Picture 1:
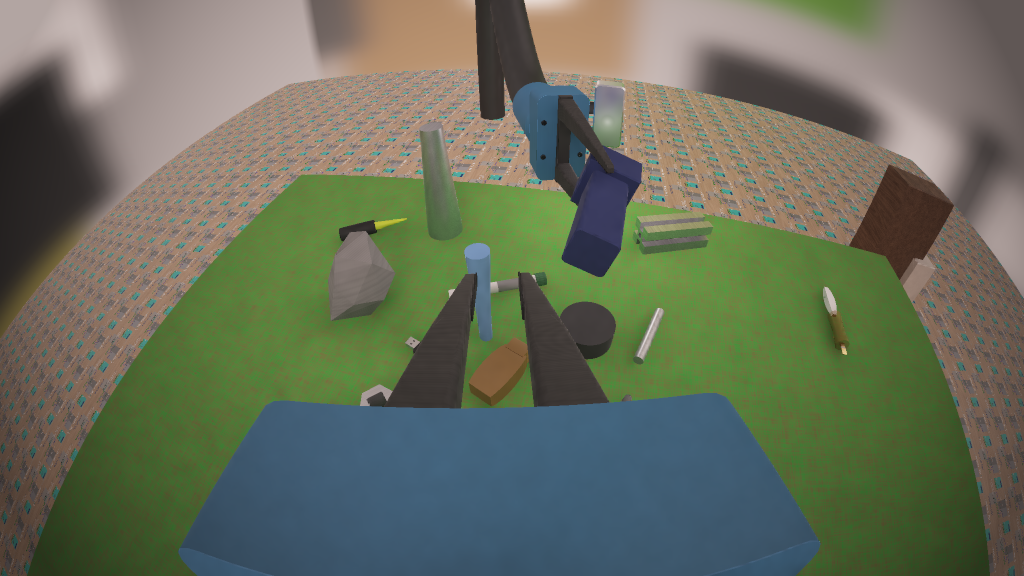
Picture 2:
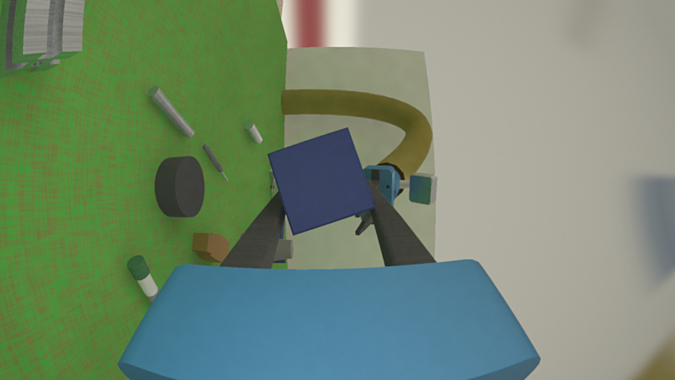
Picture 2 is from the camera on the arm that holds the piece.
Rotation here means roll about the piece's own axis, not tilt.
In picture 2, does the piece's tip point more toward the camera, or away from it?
Away
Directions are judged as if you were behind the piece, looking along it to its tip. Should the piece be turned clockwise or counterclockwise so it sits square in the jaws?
Clockwise
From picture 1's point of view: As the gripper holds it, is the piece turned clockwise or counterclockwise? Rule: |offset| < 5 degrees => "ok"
Clockwise
